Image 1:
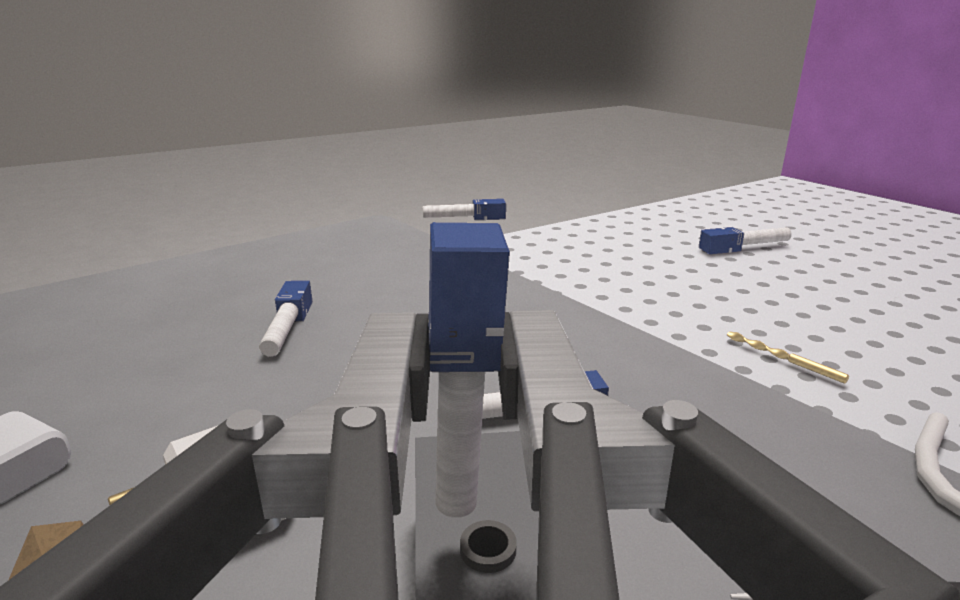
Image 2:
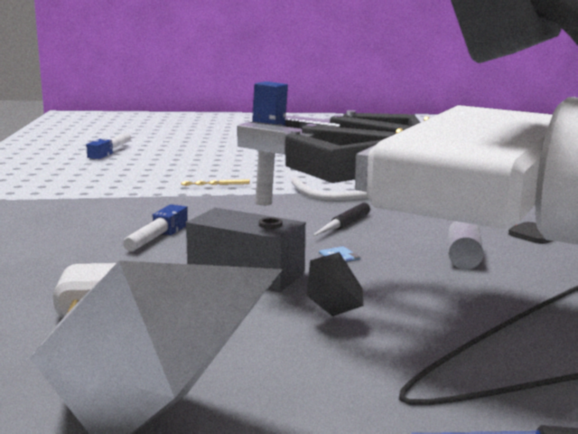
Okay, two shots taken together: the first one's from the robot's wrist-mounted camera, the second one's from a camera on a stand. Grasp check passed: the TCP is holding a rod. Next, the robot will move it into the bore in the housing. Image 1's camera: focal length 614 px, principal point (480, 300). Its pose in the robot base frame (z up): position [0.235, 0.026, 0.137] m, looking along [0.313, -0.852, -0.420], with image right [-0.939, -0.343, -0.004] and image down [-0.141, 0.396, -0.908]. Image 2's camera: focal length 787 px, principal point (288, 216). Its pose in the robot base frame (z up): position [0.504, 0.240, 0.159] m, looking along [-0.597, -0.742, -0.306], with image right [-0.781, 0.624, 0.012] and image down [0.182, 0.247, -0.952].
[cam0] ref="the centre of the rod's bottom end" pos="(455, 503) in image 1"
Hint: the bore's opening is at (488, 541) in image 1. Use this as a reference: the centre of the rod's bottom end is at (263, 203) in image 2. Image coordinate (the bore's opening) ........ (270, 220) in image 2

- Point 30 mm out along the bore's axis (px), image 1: (488, 429)
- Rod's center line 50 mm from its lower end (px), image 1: (465, 292)
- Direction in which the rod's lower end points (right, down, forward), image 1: [-0.05, 0.89, 0.45]
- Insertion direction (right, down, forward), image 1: [0.00, 0.91, 0.42]
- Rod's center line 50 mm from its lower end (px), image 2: (269, 105)
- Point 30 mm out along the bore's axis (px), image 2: (270, 164)
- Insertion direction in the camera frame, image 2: [-0.01, 0.95, 0.31]
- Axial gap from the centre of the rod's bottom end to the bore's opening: 11.0 mm
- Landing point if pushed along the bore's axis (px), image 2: (263, 224)
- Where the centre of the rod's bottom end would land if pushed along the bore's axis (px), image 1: (456, 541)
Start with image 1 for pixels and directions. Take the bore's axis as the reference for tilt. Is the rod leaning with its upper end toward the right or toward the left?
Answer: Its upper end is leaning toward the right.
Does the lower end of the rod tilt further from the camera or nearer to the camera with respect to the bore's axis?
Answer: Further
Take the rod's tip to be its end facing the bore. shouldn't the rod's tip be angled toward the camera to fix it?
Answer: yes
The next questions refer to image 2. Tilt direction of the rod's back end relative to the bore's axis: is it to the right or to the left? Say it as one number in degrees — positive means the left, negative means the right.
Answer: -3.6
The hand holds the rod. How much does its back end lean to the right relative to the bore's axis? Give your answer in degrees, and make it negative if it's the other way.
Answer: +3.6
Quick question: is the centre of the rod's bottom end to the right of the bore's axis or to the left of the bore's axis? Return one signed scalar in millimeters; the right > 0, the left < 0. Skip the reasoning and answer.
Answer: -3.7
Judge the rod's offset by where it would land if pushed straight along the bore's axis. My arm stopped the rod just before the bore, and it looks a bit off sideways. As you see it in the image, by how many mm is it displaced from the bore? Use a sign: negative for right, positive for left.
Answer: +3.7 mm
